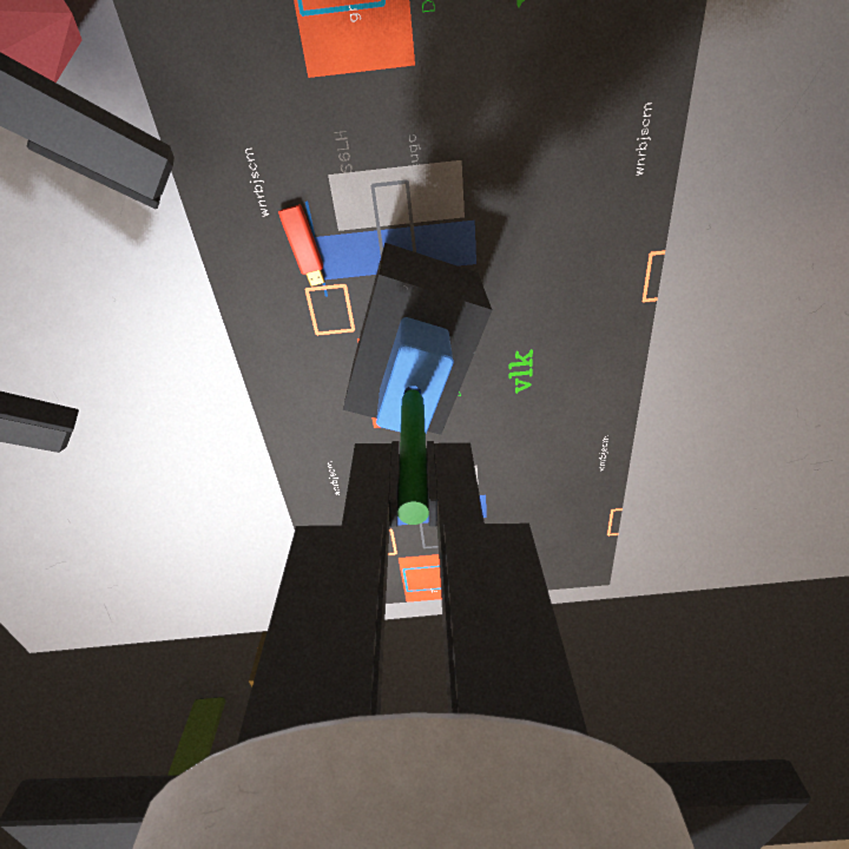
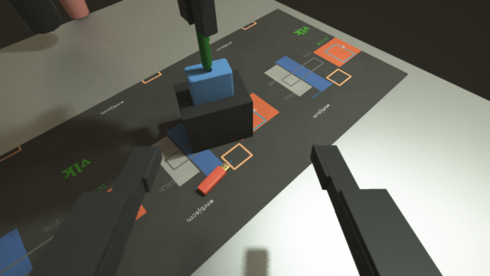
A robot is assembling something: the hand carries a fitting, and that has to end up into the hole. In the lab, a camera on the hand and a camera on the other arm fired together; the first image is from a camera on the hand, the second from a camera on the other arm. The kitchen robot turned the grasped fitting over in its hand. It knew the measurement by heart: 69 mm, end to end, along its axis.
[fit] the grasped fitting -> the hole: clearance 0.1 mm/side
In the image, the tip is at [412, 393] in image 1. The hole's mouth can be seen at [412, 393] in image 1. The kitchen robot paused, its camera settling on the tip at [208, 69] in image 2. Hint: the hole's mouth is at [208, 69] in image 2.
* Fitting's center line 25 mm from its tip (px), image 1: [412, 428]
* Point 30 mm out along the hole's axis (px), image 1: [412, 435]
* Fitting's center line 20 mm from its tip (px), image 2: [204, 50]
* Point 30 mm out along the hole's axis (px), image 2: [203, 39]
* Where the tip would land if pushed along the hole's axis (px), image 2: [208, 69]
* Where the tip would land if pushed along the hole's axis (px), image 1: [412, 393]
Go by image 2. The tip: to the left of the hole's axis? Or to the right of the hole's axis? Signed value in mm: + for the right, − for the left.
0
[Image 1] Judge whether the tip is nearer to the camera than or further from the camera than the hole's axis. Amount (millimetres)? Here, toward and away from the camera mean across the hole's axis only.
0 mm
